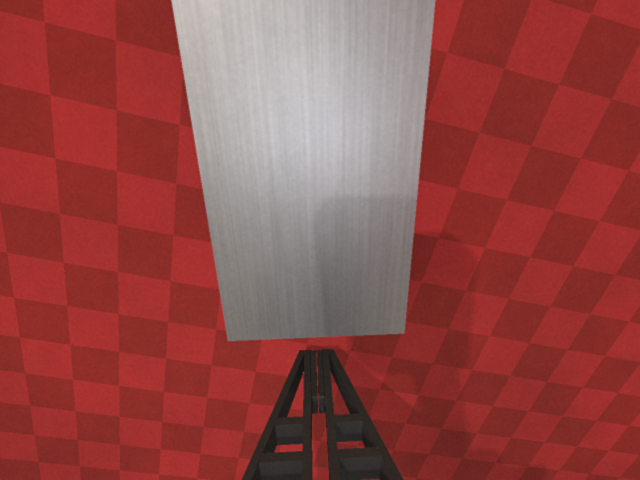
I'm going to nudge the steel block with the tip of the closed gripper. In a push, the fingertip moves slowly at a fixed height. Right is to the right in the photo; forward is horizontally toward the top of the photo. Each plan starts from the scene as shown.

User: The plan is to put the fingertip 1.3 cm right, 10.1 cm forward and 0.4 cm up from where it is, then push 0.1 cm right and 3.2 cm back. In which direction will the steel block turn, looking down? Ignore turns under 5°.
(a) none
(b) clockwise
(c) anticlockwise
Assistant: b

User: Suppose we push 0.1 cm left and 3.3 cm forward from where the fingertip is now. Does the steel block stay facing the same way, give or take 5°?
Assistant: Yes.

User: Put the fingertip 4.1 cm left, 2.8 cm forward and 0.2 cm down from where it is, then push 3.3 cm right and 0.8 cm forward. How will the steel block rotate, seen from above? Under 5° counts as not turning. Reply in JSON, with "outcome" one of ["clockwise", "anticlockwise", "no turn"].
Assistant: {"outcome": "anticlockwise"}

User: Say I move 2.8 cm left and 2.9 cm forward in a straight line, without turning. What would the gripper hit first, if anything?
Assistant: The steel block

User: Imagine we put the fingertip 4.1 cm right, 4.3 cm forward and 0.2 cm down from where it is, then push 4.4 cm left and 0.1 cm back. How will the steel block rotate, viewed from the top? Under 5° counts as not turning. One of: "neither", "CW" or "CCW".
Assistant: CW

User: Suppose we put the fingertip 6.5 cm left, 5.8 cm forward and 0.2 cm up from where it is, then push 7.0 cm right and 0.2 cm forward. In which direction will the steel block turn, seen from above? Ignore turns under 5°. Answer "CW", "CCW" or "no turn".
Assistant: CW
